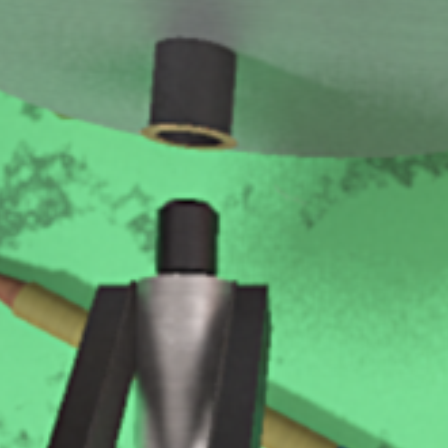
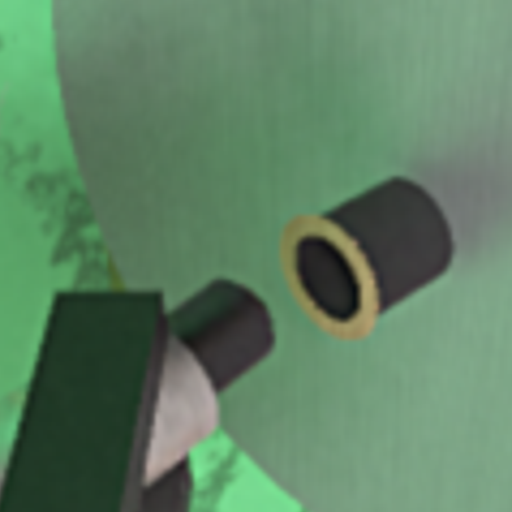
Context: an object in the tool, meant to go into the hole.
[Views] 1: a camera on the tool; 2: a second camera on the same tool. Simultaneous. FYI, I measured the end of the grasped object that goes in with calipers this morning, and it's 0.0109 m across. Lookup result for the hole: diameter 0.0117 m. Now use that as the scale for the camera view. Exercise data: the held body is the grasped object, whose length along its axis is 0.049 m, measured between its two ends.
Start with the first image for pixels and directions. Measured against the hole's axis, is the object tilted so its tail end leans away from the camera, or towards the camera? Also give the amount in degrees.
5 degrees towards

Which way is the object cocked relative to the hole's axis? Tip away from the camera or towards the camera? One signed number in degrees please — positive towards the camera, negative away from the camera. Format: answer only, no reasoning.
-5

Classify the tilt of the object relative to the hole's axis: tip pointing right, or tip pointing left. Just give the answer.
Left

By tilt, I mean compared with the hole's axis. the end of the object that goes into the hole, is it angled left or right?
left

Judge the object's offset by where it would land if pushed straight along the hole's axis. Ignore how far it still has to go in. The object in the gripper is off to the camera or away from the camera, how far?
Away from the camera, 2 mm.

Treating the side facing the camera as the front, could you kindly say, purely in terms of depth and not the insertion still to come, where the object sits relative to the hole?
Behind it
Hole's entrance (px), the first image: (189,138)
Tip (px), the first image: (188,203)
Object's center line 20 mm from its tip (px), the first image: (185,317)
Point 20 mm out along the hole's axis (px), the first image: (180,253)
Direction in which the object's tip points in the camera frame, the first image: [0.00, -0.99, 0.10]
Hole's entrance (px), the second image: (327,278)
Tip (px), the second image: (249,311)
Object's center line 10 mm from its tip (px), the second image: (189,357)
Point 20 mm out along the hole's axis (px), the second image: (201,351)
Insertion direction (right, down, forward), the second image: [0.68, -0.47, 0.56]
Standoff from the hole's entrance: 11 mm
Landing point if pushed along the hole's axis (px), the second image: (316,272)
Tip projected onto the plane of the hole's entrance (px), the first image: (193,141)
